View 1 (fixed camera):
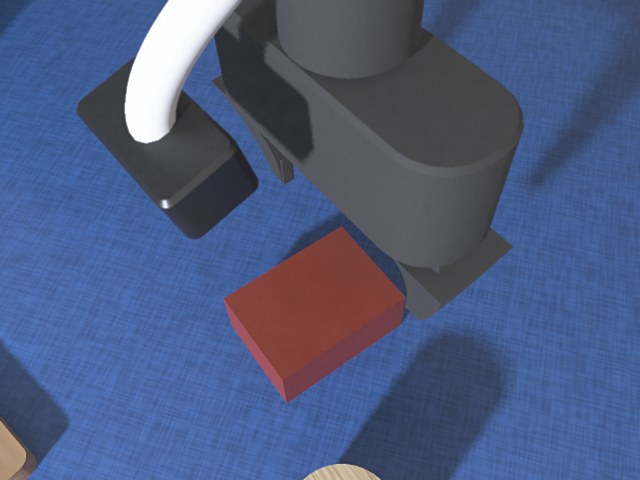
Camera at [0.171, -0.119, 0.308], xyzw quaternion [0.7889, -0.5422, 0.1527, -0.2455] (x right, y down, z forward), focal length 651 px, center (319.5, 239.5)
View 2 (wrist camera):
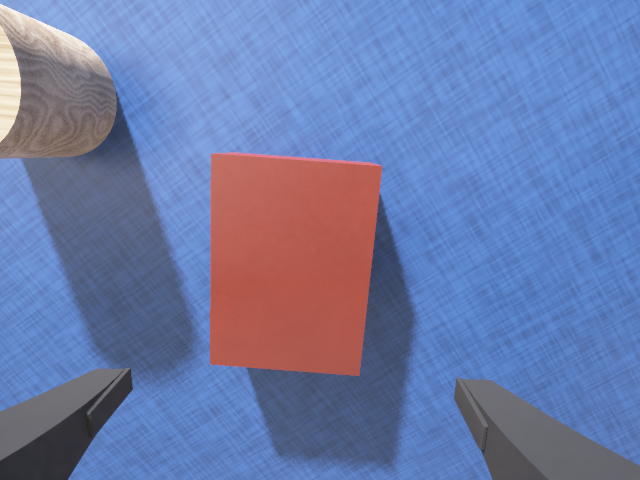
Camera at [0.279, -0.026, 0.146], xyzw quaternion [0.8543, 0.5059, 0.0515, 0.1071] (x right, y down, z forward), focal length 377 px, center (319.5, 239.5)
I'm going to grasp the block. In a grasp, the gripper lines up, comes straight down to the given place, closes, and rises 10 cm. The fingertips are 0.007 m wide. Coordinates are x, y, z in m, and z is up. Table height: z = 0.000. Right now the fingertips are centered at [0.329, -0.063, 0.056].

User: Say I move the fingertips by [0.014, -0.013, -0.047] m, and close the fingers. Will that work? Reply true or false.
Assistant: false

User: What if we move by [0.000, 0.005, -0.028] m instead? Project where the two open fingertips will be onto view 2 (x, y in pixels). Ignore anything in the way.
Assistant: [186, 322] and [442, 329]

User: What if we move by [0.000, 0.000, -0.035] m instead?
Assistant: [181, 320] and [422, 327]

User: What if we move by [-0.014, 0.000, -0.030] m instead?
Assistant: [153, 295] and [409, 301]

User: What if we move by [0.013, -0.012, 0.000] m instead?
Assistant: [126, 433] and [435, 442]

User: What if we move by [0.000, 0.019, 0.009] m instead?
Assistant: [177, 367] and [539, 377]
